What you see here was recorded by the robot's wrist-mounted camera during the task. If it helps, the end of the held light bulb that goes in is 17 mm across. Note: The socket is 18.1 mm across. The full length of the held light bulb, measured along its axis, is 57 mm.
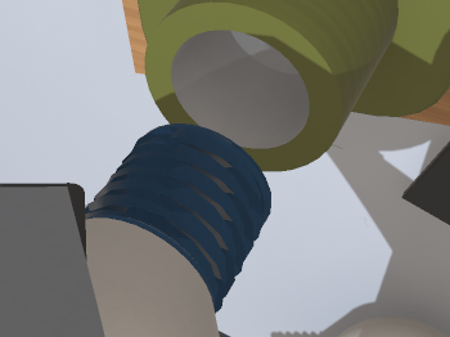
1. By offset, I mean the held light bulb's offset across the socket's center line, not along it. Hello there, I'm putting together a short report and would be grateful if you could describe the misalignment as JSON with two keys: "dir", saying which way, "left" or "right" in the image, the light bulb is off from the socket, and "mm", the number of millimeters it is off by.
{"dir": "right", "mm": 2.5}
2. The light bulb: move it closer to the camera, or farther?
Farther
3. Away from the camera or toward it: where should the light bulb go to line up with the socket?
Away from it
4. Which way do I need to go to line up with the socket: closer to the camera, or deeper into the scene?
Deeper into the scene.
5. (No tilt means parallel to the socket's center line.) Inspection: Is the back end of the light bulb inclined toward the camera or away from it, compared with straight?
The back end is inclined 3° toward the camera.
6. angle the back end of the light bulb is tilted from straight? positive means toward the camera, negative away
+3°
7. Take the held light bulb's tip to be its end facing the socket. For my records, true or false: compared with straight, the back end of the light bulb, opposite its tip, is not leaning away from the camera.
True
